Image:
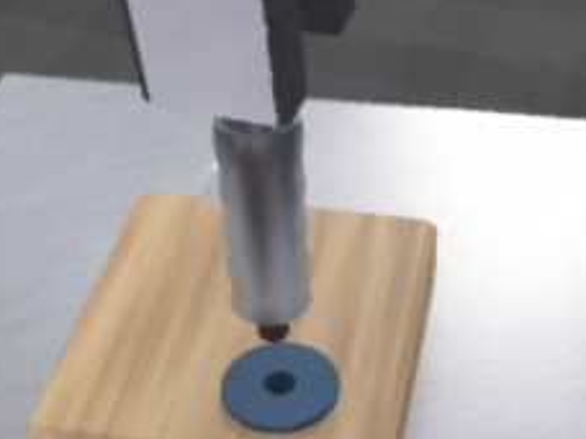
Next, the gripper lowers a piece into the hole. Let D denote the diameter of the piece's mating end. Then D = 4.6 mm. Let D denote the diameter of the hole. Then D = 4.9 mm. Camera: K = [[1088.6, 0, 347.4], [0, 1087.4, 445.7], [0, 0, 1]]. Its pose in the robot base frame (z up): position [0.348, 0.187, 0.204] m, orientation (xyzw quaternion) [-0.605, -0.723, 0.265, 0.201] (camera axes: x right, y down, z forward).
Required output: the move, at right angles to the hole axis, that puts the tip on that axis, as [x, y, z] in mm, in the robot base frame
[0.0, 0.0, 0.0]
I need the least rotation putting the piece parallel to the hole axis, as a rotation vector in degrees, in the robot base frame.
[0, 5, 0]
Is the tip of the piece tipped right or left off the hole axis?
Left
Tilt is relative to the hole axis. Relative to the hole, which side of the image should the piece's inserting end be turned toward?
Right
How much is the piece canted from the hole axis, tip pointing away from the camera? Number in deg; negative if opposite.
-4
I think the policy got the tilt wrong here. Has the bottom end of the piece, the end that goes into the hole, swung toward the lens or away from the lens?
toward
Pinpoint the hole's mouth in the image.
(279, 382)
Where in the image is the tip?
(273, 332)
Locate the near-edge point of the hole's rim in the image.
(281, 394)
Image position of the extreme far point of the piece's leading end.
(272, 321)
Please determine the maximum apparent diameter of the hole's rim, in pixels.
33 px
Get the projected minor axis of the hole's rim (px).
24 px
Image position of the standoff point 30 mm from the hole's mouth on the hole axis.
(261, 223)
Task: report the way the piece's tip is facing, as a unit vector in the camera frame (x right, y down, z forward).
[0.01, 0.69, 0.73]
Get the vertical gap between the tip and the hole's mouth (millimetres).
10.5 mm
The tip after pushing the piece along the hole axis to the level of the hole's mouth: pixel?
(279, 382)
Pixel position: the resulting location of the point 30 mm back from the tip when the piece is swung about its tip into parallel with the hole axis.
(252, 153)
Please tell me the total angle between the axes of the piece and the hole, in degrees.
5°
